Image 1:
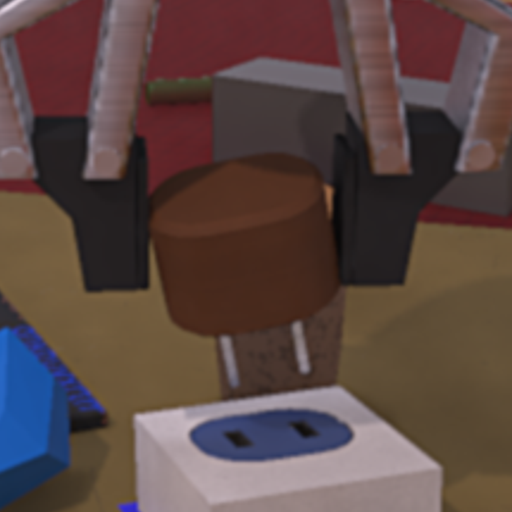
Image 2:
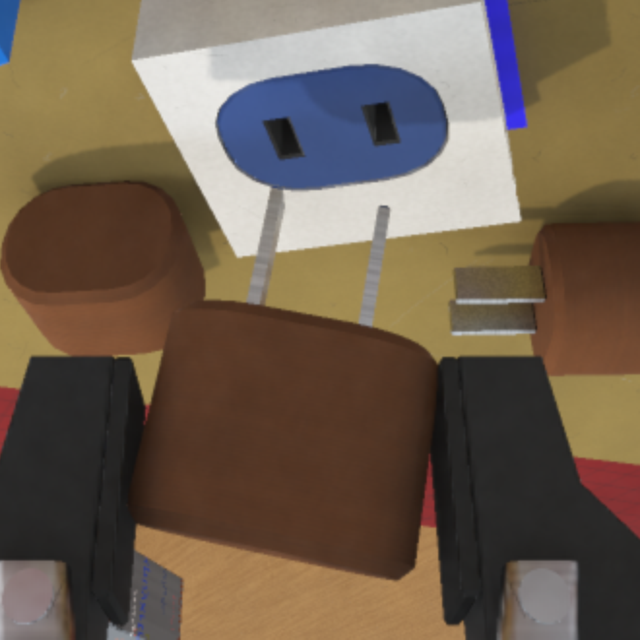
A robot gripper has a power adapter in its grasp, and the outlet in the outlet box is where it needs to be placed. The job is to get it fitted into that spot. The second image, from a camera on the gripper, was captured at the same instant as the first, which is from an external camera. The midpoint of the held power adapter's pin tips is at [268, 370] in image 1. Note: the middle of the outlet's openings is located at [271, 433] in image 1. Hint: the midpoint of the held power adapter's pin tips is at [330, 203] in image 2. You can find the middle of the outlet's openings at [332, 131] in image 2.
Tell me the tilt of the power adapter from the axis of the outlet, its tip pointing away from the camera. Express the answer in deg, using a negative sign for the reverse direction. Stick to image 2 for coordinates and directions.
-16
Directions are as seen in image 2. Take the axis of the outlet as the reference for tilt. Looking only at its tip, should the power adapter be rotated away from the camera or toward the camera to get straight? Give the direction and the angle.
Away from the camera, 16°
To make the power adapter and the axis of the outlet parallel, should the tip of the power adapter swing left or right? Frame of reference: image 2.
Left
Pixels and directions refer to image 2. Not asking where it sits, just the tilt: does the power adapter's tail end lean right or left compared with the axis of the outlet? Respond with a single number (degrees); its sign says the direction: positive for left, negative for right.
+10
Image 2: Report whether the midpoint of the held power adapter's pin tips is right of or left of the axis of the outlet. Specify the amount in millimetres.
0.3 mm left
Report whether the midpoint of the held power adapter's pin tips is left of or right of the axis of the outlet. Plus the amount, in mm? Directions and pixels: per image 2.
0.3 mm left
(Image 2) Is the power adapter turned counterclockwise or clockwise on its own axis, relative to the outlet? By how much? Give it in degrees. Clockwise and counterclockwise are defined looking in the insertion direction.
15° clockwise
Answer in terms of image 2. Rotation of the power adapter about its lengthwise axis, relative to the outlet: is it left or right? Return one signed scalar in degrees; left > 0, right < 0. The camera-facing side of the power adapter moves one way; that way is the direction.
-15
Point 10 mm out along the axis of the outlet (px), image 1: [270, 381]
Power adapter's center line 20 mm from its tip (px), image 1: [250, 278]
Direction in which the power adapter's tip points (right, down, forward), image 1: [0.18, 0.85, 0.50]
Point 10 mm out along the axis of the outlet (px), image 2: [332, 196]
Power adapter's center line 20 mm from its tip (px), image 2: [299, 372]
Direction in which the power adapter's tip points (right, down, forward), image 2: [0.19, -0.88, 0.44]
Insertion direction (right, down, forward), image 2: [0.02, -0.73, 0.68]
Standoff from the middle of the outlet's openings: 11.8 mm
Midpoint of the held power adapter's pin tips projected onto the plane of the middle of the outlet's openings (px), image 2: [330, 127]
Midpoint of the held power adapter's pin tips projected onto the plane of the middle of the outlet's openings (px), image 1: [269, 432]
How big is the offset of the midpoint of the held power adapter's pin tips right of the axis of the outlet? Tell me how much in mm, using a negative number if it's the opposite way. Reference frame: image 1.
-0.4
